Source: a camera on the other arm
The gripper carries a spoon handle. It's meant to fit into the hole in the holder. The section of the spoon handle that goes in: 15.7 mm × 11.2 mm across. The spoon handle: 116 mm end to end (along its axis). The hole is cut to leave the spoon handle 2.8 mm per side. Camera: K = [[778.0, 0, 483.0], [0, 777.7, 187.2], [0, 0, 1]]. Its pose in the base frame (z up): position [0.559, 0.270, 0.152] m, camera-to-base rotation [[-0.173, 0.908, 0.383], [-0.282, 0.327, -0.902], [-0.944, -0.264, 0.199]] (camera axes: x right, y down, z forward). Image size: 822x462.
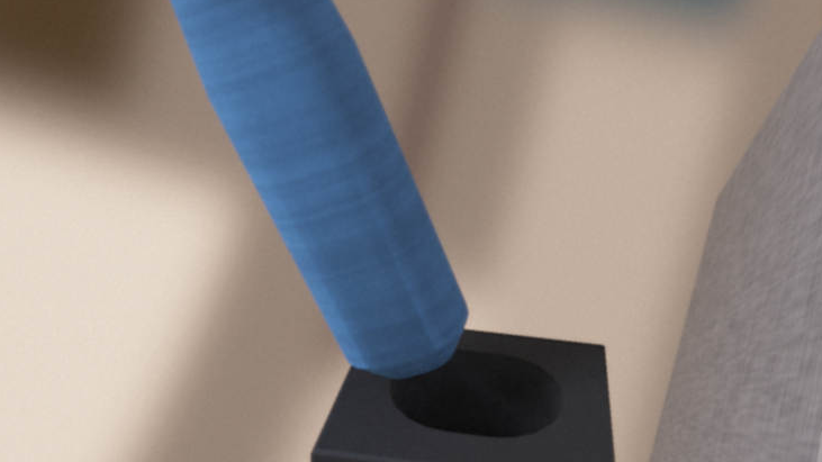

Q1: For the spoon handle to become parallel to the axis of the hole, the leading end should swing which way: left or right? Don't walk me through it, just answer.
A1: Left
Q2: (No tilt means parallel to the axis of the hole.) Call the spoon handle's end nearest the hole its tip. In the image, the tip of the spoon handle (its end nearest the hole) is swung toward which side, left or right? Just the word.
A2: right
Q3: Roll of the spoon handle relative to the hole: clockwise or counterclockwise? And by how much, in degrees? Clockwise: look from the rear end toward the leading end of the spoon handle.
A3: 5° counterclockwise
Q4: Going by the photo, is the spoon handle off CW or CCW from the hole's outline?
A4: It's off 5° CCW.
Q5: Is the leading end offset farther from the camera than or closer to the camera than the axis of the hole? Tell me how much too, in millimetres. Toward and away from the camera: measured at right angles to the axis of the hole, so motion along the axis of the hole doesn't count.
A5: 0.3 mm farther
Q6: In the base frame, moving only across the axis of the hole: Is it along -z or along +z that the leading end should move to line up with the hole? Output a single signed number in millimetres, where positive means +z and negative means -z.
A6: -7.0
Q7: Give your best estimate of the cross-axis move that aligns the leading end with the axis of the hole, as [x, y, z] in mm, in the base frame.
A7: [-0.8, -1.8, -7.0]
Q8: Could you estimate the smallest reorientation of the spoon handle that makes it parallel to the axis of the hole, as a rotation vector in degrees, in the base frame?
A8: [1, -20, 12]
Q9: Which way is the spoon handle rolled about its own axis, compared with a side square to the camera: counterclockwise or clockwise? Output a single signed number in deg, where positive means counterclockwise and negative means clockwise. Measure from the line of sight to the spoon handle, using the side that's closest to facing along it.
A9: -20
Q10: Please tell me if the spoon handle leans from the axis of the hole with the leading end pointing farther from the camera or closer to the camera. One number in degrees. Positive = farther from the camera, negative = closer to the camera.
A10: 6
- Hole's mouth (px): (476, 389)
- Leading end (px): (418, 356)
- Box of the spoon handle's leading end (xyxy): [382, 334, 455, 378]
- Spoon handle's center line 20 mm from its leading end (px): (352, 218)
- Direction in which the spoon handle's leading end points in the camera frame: [0.32, 0.85, 0.42]
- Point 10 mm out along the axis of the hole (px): (482, 318)
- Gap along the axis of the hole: 4.1 mm
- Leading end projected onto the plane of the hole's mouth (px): (417, 385)
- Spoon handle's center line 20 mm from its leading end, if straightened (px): (425, 202)
